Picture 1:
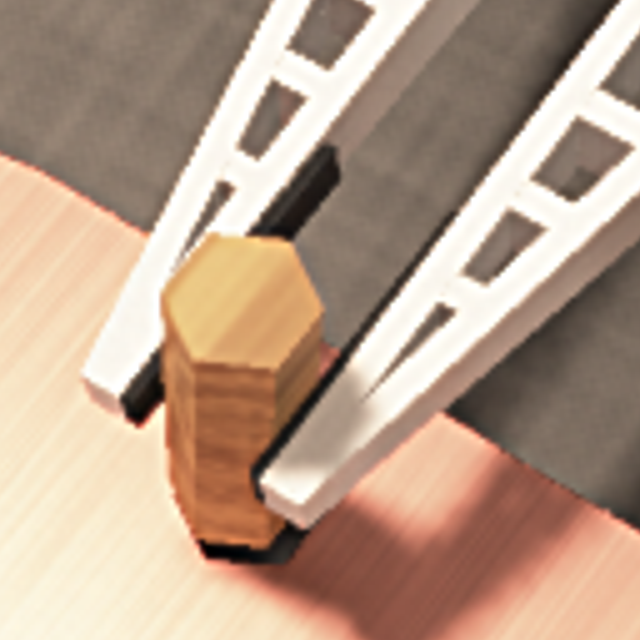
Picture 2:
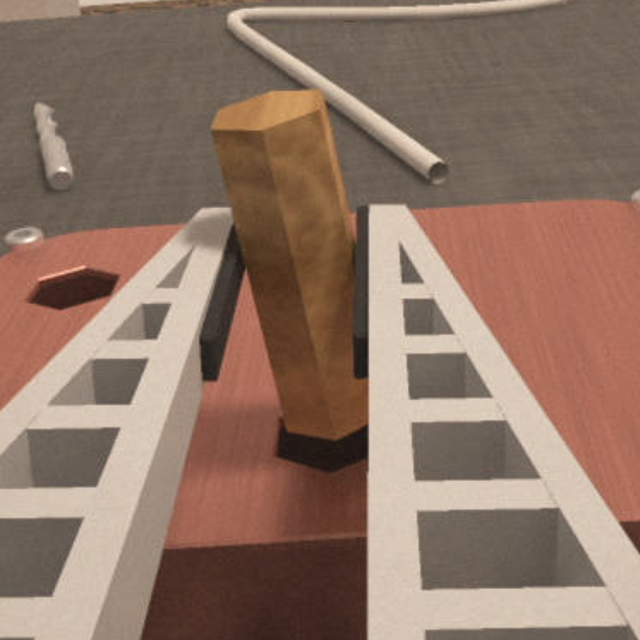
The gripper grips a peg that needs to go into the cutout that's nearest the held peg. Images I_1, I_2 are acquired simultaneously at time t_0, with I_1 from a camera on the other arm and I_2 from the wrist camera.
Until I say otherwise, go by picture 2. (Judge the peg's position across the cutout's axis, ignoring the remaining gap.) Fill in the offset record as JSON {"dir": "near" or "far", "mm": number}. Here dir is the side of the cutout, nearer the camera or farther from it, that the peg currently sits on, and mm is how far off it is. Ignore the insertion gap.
{"dir": "far", "mm": 0.7}
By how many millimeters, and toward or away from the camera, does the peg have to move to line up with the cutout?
0.7 mm toward the camera.
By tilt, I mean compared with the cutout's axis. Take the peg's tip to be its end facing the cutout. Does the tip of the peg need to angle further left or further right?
Further left
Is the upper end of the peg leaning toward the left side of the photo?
Yes
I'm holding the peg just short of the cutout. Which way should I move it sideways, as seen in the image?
Left.
